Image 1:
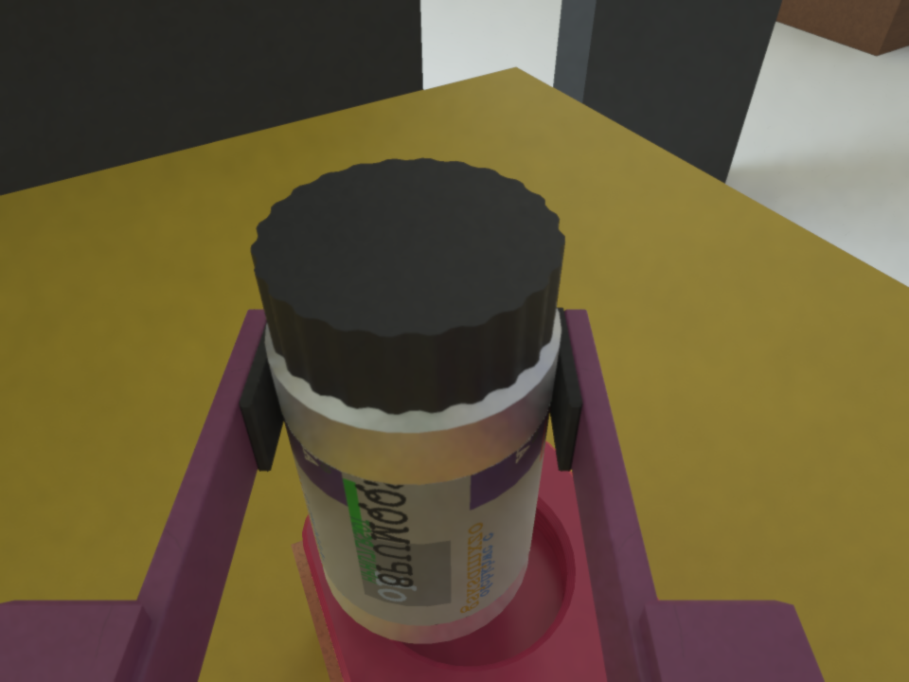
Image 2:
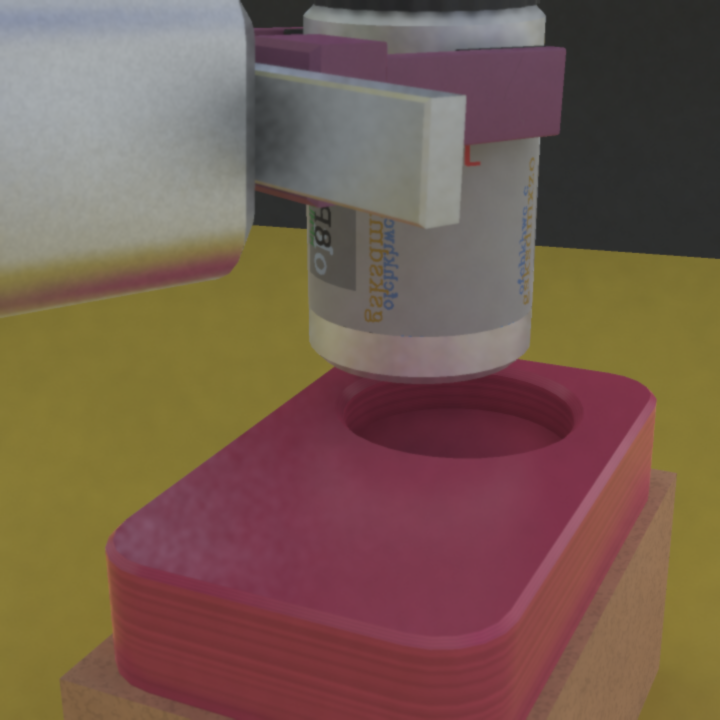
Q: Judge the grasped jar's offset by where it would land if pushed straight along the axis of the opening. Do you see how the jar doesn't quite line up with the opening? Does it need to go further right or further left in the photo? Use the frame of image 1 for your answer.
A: It needs to go further right.
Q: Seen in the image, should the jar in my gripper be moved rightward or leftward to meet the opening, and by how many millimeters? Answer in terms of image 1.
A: Rightward, 8.2 mm
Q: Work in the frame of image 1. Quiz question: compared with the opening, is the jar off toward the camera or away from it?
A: Toward it
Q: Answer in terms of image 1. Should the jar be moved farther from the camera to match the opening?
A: Yes
